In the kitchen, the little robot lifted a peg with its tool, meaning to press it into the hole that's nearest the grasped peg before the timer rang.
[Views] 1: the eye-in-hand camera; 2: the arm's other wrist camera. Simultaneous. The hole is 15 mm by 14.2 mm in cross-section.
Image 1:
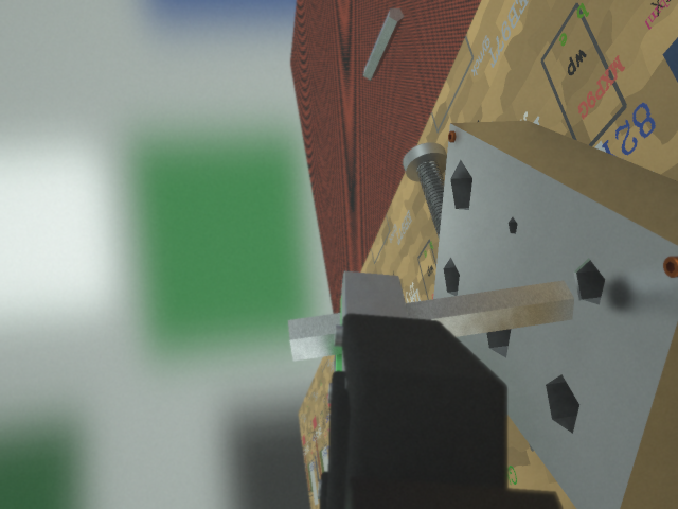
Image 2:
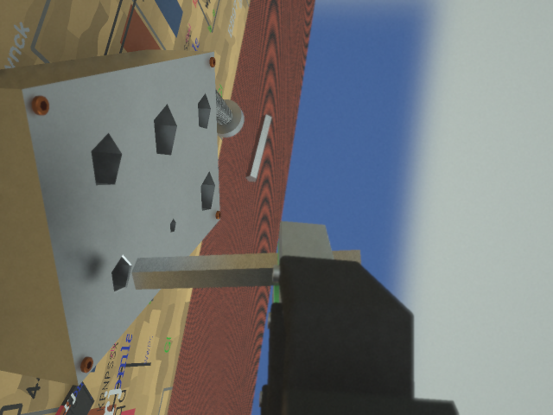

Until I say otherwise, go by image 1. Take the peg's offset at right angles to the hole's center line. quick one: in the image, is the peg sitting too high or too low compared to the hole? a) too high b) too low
b
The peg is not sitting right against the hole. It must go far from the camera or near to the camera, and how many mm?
Far from the camera, by 0.8 mm.
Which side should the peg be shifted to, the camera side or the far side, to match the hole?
The far side, 0.8 mm.
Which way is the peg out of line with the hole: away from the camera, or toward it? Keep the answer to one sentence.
It is out of line toward the camera.
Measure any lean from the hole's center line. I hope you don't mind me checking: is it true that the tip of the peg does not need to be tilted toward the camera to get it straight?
Yes
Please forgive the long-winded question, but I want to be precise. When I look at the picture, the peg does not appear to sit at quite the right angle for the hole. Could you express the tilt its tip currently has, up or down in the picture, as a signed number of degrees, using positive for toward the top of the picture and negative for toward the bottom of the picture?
+2°
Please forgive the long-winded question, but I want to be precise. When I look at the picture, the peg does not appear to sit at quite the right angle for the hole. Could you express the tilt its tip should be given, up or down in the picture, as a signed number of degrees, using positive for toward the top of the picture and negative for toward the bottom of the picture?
-2°
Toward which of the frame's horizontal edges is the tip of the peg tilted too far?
Toward the top edge
